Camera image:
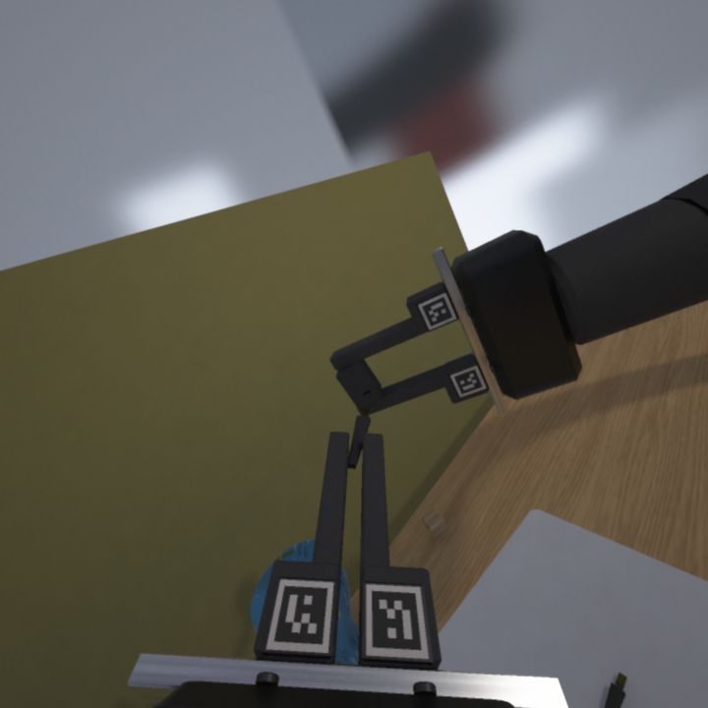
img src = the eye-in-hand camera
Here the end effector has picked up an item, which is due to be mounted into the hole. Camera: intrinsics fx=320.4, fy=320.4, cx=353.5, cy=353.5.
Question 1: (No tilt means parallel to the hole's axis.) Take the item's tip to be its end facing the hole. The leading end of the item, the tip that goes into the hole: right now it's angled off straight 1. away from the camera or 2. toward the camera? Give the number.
2

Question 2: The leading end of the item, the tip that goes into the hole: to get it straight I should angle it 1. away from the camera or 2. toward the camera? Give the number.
1

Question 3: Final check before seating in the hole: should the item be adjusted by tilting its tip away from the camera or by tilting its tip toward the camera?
It should be adjusted by tilting its tip 8° away from the camera.

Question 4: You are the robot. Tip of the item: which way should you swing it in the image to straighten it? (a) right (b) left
b

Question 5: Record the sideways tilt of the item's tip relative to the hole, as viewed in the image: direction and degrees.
Right, 7°

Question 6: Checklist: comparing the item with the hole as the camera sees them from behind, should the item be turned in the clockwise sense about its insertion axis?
No

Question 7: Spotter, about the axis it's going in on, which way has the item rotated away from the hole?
Clockwise

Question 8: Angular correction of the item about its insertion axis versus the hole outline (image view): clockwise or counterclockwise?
counterclockwise
